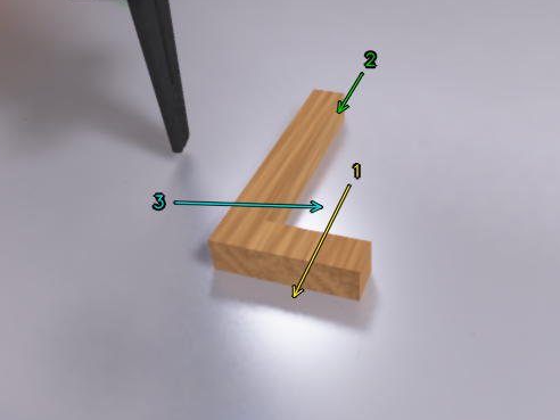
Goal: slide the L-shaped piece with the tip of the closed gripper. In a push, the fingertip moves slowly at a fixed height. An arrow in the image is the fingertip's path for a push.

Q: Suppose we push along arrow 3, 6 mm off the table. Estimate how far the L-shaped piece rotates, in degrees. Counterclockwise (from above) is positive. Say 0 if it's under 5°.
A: 25
